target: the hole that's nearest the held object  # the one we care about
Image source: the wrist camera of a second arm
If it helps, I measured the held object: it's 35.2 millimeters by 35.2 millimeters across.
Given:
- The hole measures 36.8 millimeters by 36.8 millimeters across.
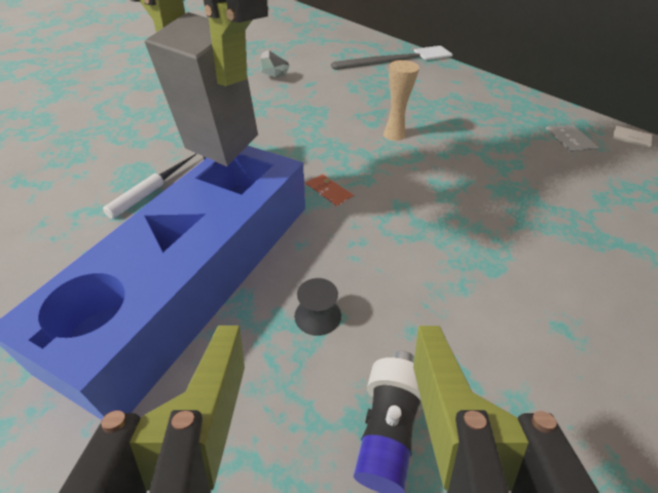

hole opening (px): (235, 171)
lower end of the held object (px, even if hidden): (222, 142)
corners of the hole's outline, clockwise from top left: (196, 177), (229, 151), (272, 164), (241, 193)
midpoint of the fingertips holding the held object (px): (205, 73)
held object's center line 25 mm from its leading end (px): (213, 111)
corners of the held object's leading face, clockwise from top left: (187, 149), (218, 121), (256, 136), (227, 166)
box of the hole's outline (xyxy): [196, 151, 272, 193]
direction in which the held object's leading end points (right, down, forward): [0.01, 0.58, 0.82]

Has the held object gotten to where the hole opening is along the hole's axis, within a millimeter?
no
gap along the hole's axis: 15 mm
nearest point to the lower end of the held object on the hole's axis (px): (231, 152)

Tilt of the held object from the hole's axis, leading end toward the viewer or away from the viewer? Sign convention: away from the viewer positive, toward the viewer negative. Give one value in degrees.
8

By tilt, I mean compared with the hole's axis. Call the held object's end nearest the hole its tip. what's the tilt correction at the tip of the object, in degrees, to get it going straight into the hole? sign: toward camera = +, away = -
+8°

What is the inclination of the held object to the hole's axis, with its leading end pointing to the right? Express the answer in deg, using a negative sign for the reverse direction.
3

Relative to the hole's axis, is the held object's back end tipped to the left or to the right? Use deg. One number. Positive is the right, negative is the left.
-3

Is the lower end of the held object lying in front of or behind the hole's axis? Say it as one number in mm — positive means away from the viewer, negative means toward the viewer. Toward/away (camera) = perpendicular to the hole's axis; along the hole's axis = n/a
14

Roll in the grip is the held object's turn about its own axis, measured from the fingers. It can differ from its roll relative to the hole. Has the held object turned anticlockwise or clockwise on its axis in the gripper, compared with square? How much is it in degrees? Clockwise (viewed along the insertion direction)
anticlockwise, 6°

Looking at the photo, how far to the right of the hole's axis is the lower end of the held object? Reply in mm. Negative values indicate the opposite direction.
-5

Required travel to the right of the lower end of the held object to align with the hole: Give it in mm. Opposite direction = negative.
5
